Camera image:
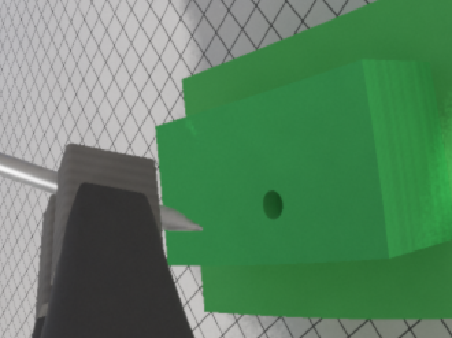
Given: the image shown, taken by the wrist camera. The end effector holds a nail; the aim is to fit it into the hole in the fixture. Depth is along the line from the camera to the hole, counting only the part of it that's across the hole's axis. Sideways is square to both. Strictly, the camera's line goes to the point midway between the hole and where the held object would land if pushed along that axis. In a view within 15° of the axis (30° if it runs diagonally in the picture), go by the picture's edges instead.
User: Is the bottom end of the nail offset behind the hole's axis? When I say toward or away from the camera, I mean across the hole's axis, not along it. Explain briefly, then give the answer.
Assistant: Tip at x=202, y=228, hole at x=272, y=204
Gap along the axis ≈ 21.1 mm
Pushed straight in, it lands at x=281, y=217
Its miss has a component of 7.3 px toward the viewer
Scale that way ≈ 3.18 px/mm
Offset = 7.3 / 3.18 = 2.3 mm
=> no
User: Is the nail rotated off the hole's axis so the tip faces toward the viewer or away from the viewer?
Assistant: toward
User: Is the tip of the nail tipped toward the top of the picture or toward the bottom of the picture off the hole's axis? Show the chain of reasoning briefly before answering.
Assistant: Tip at x=202, y=228
30 mm back along its center line: x=54, y=182
If it were straight, that would be at x=62, y=243
The difference has a component of 63.4 px toward the top of the picture
At about 5.42 px/mm, that's 63.4 / 5.42 = 11.7 mm
Its rear end leans asin(11.7 / 30) = 23° that way, so its tip points toward the bottom of the picture
=> down
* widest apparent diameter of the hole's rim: 29 px
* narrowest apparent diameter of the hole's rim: 20 px
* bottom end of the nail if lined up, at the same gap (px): x=193, y=214
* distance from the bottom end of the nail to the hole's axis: 3.8 mm
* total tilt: 33°
